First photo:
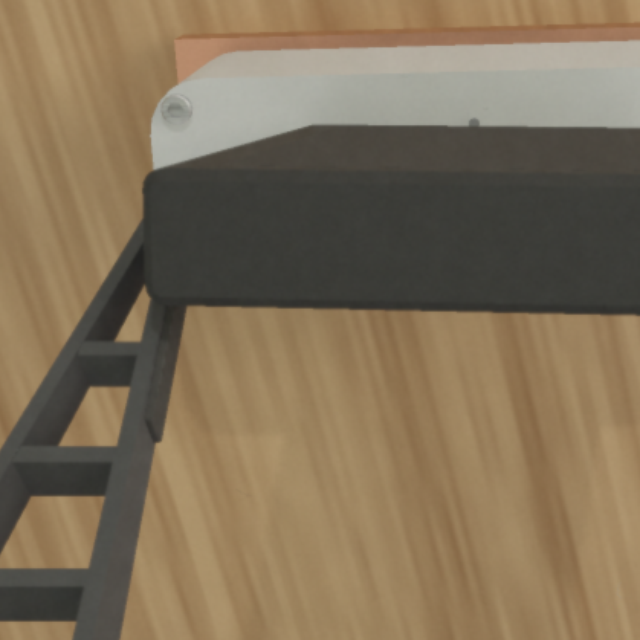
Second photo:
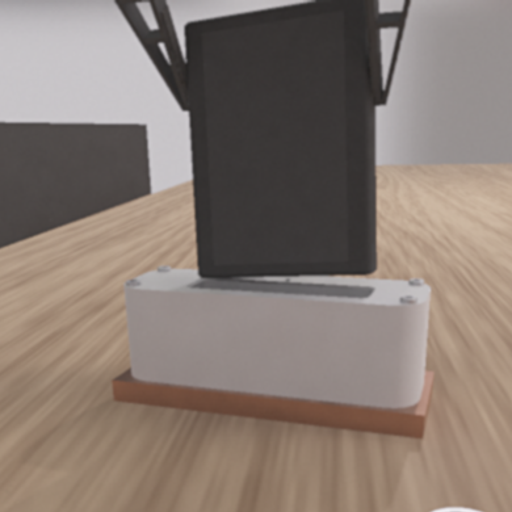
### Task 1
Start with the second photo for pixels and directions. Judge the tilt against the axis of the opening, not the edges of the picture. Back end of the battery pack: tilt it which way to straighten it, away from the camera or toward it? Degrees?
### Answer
Toward the camera, 9°
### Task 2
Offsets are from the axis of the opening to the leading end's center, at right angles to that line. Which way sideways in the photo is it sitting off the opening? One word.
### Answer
right
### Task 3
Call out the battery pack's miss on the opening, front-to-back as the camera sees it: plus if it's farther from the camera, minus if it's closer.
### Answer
+4 mm
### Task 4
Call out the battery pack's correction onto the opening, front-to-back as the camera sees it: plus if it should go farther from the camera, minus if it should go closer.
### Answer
-4 mm
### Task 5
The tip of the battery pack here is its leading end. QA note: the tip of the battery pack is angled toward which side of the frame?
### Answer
Right
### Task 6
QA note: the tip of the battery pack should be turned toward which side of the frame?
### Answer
Left
